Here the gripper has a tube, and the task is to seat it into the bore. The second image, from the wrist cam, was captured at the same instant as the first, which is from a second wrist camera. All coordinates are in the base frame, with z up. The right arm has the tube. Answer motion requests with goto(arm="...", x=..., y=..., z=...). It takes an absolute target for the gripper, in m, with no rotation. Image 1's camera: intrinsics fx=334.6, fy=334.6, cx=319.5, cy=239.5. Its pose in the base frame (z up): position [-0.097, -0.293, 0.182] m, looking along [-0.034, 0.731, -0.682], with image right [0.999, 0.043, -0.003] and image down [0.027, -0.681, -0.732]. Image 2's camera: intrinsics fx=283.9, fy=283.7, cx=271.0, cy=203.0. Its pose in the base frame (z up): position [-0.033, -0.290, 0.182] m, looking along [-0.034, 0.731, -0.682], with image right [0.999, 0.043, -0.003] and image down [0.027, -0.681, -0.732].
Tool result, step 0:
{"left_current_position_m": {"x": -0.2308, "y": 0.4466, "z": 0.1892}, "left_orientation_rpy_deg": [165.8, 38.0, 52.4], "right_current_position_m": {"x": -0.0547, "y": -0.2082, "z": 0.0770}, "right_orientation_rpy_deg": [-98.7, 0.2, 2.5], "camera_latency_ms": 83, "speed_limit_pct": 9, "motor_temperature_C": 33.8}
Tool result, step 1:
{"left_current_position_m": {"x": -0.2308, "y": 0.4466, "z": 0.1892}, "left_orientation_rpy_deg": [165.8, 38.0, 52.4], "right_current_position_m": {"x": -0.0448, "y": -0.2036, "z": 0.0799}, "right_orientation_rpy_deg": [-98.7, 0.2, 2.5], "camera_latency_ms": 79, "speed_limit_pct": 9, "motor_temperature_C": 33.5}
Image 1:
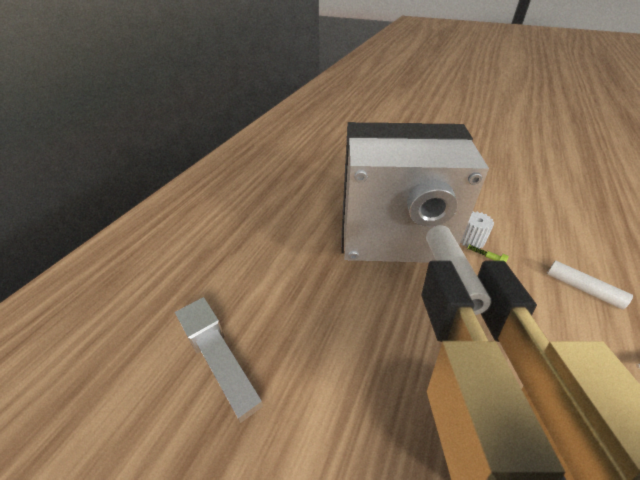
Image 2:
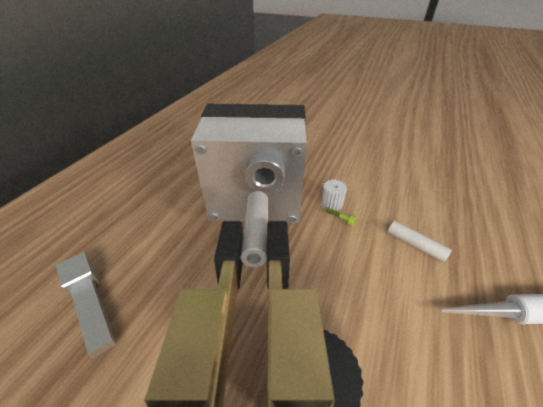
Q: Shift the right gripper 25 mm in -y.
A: goto(arm="right", x=-0.0448, y=-0.2286, z=0.0799)

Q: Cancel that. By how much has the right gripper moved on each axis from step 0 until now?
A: {"x": 0.0099, "y": 0.0046, "z": 0.0029}

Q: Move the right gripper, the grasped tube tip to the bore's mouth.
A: goto(arm="right", x=-0.0425, y=-0.1823, z=0.0791)
